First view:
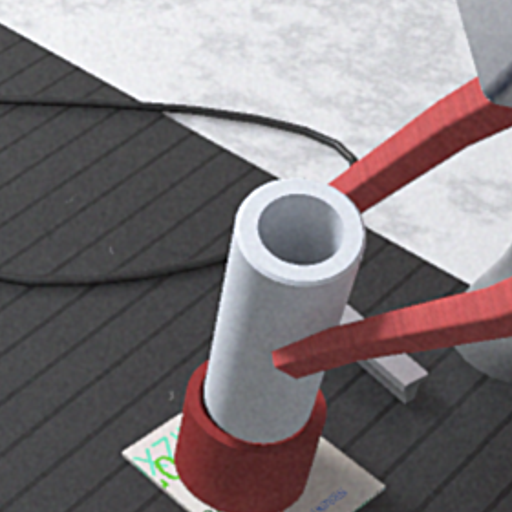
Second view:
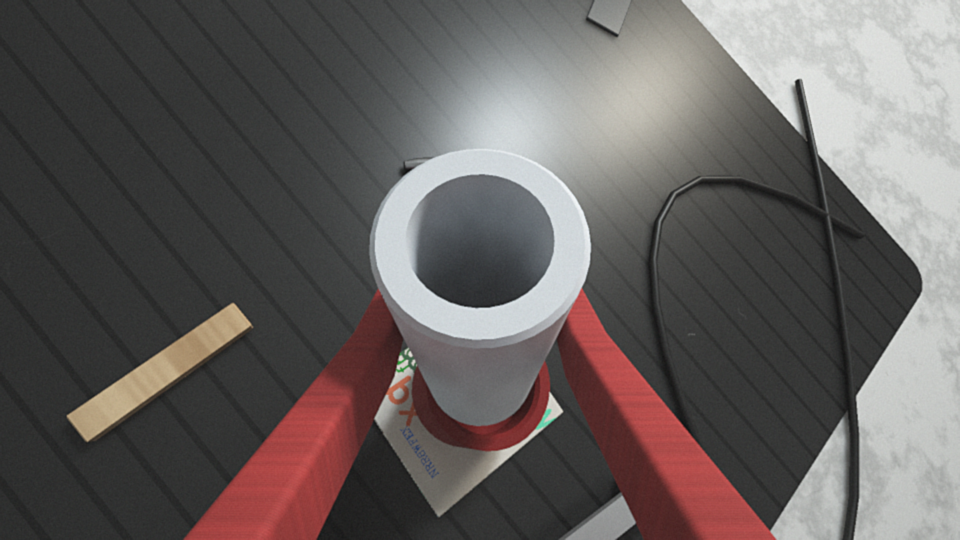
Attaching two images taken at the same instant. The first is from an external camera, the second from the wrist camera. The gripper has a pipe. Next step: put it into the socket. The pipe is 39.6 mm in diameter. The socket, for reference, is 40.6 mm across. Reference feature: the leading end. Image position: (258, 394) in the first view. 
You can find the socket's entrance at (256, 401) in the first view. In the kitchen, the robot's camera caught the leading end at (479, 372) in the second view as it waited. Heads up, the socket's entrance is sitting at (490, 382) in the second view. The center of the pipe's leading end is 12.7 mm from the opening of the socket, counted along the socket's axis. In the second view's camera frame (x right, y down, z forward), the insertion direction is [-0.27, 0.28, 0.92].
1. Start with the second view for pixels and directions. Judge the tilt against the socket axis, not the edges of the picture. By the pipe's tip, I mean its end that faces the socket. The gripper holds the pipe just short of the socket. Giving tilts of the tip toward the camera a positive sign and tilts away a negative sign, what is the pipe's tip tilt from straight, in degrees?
-13°

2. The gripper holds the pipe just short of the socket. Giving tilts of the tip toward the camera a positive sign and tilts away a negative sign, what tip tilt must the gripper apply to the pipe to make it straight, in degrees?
+13°
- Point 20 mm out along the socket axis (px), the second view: (505, 378)

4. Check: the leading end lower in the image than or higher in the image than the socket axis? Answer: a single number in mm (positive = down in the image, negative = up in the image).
-5.1

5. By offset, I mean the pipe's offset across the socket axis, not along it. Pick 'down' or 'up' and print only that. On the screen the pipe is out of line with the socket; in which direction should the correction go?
down
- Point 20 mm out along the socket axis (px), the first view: (265, 365)
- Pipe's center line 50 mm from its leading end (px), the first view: (275, 330)
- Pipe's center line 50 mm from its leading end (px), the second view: (479, 336)

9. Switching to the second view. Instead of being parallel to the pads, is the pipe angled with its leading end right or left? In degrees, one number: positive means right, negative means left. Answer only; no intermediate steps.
0
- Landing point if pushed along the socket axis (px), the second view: (471, 375)

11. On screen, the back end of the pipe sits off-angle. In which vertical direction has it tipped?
Up

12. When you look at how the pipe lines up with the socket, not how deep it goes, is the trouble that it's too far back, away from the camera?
No
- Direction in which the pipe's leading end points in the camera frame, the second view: [0.00, 0.39, 0.92]
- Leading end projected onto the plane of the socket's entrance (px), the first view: (252, 417)

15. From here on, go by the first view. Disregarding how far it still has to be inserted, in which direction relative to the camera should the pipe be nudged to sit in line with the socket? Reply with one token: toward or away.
away

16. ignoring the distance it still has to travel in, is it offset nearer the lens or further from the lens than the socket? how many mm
nearer the lens, 8.4 mm
